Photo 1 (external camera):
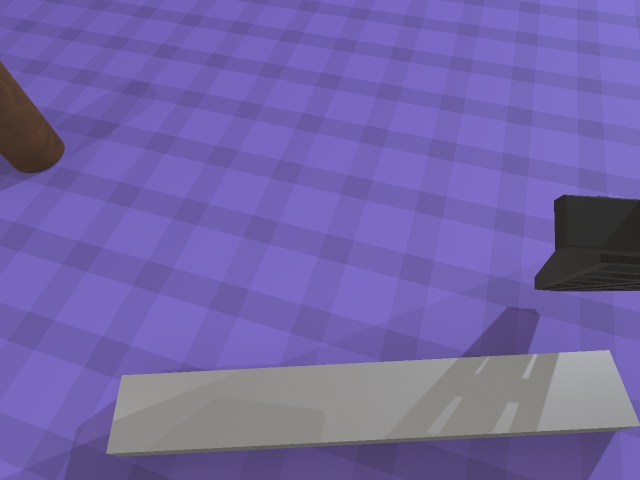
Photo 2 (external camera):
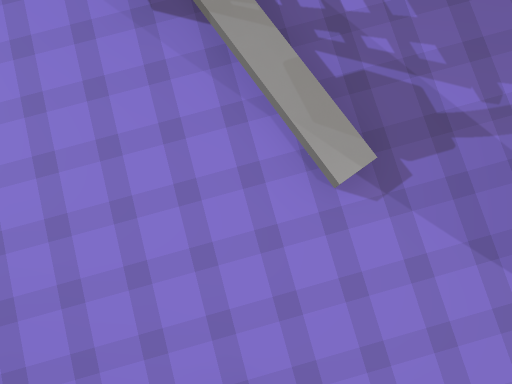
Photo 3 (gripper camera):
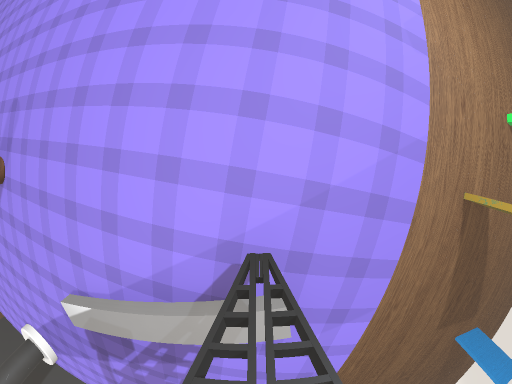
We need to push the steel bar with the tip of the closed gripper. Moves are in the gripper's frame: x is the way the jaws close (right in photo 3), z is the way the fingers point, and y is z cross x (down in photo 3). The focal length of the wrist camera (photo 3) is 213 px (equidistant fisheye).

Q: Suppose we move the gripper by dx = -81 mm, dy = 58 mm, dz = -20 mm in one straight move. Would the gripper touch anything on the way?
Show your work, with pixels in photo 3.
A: Path of the gripper's tip: (258, 256) to (157, 320)
Height above the table: 10 mm to 10 mm
After 61 mm, a finger hits the steel bar at (201, 315).
Answer: Yes

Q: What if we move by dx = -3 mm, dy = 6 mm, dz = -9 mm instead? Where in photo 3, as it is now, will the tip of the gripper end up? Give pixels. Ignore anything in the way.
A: (254, 274)

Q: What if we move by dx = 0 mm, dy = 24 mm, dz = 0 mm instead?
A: (259, 280)
